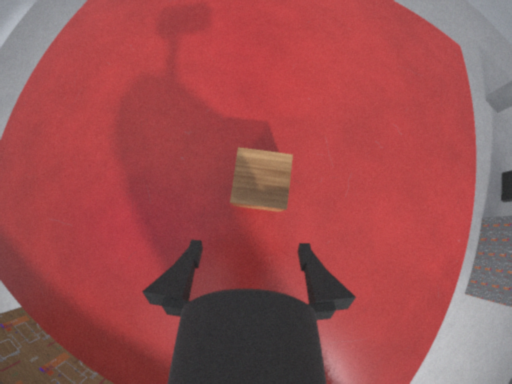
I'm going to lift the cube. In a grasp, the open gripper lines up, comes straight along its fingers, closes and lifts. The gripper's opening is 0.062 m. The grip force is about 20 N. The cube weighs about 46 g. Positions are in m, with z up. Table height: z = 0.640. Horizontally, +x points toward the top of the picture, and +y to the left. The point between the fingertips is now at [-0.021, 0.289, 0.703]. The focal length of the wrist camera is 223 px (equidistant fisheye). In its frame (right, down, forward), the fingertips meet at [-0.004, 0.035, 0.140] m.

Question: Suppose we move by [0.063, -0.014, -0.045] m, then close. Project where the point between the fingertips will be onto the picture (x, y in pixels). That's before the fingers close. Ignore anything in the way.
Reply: [266, 166]

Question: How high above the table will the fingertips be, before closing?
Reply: 0.018 m

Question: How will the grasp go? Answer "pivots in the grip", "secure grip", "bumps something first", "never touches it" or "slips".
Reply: secure grip

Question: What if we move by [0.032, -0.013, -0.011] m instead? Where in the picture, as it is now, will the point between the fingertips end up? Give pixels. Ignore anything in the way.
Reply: [268, 199]

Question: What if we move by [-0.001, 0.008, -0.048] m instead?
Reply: [241, 240]
